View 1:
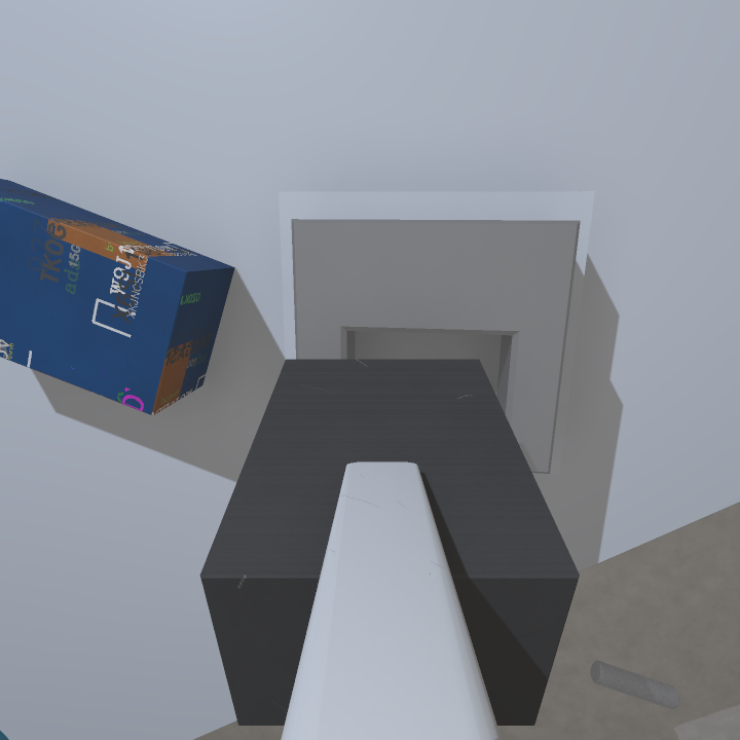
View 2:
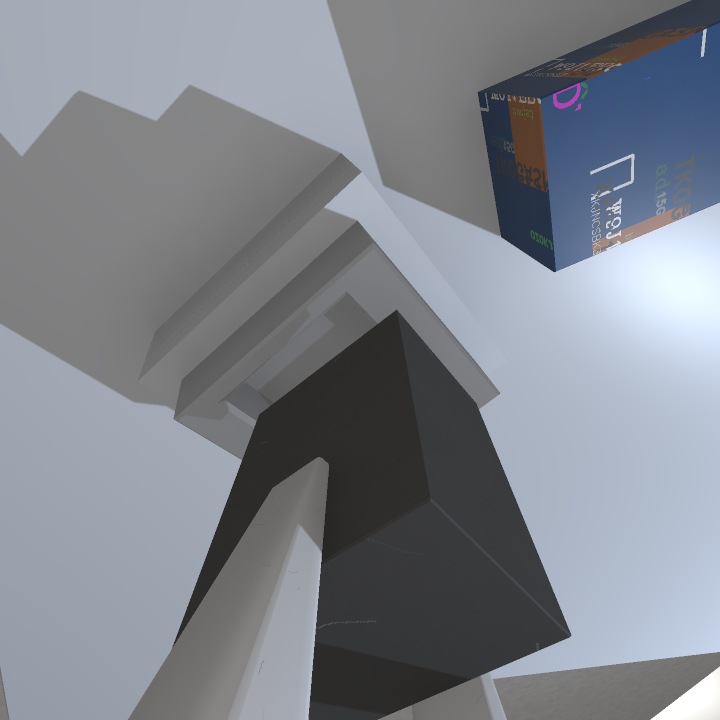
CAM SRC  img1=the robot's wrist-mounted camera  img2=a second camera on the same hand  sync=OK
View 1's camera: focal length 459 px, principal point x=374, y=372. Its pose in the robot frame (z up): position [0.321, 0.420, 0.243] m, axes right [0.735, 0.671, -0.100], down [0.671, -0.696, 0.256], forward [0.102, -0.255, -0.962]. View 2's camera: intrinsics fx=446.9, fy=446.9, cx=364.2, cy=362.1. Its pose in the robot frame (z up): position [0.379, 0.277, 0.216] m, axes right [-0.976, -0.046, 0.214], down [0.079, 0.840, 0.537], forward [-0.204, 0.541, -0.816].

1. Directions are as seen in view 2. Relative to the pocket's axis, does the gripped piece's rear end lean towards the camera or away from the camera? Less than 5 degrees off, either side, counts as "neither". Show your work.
If it were straight, the gripped piece would be seen about 41° from end-on
It's seen about 33° from end-on
Its rear end leans 41 - 33 = 8° towards the camera, so its leading end points away from the camera
=> Towards

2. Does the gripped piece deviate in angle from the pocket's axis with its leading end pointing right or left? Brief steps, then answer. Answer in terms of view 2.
Leading end at x=367, y=408
50 mm back along its center line: x=368, y=522
If it were straight, that would be at x=410, y=533
The difference has a component of 38.4 px left
At about 4.09 px/mm, that's 38.4 / 4.09 = 9.4 mm
Its rear end leans asin(9.4 / 50) = 11° that way, so its leading end points right
=> Right

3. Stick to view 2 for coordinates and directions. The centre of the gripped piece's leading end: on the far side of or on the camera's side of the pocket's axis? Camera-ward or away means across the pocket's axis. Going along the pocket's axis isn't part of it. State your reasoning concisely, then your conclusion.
View 2: leading end at x=367, y=408, pocket at x=324, y=386
View 1: leading end at x=381, y=418, pocket at x=425, y=393
Let g be the gap along the axis, d the offset away from view 2's camera, and s the offset to the right in view 2
s ≈ 12.7 mm
In view 2 it looks 10.6 mm out along the axis: 0.6 g + 0.8 d - 0.05 s = 10.6
In view 1 it looks 8.0 mm out along the axis: 0.3 g - 0.82 d - 0.49 s = 8.0
Solving: g = 28.1 mm, d = -7.1 mm
=> Camera's side

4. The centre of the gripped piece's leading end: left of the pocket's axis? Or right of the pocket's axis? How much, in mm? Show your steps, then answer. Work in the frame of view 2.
Leading end at x=367, y=408, pocket at x=324, y=386
Gap along the axis ≈ 28.3 mm
Pushed straight in, it lands at x=351, y=363
Its miss has a component of 32.2 px right
Scale that way ≈ 2.53 px/mm
Offset = 32.2 / 2.53 = 12.7 mm
=> 12.7 mm right
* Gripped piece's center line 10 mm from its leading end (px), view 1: x=382, y=435
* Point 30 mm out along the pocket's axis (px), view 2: x=336, y=437
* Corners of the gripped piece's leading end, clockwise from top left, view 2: x=259, y=413, x=396, y=309, x=476, y=402, x=343, y=488
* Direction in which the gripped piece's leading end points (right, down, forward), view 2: [0.00, -0.46, 0.89]
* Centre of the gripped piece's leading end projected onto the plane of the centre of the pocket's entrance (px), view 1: x=388, y=392

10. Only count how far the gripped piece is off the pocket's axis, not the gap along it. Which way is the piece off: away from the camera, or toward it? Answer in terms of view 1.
away

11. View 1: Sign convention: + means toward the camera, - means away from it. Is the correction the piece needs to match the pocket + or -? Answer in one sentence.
The correction is +.
